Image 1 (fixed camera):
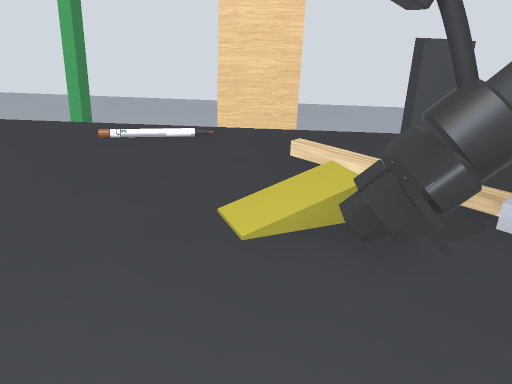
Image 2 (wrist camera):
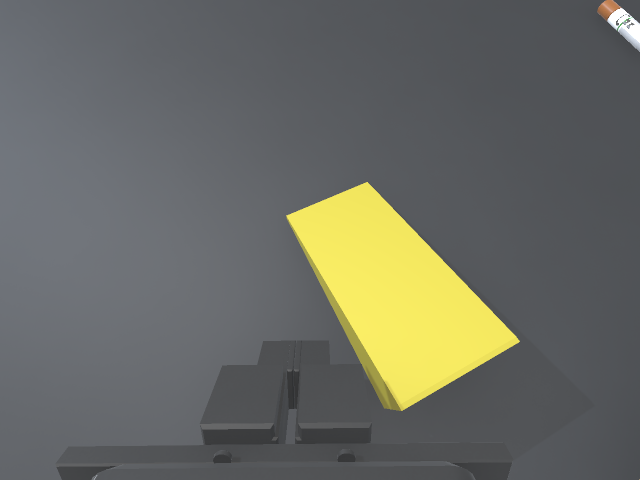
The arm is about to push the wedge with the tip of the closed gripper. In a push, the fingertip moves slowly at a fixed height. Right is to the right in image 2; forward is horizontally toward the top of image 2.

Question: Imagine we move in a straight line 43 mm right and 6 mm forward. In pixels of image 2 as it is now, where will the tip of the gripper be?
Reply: [394, 343]

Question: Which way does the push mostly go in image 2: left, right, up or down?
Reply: right

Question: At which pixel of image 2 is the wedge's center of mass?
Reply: [393, 298]

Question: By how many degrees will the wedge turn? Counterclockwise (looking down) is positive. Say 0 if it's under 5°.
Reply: 27
